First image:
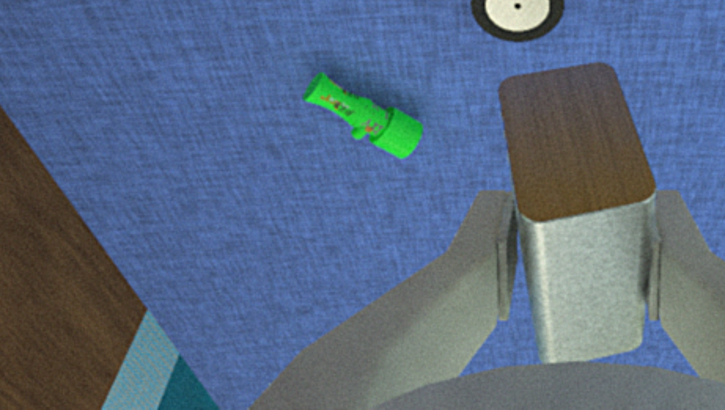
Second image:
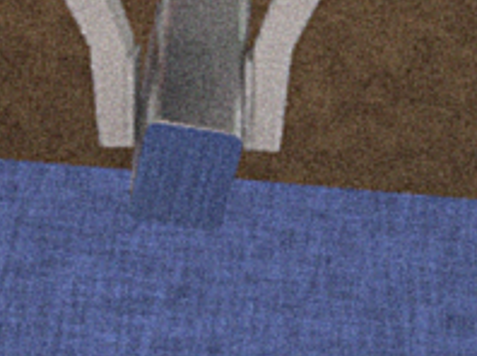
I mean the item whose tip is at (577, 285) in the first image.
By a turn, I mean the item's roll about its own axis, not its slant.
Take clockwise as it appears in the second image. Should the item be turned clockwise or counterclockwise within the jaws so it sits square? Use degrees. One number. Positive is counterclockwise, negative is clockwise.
12
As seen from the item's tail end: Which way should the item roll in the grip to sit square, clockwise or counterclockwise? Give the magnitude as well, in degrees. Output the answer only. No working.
12° clockwise
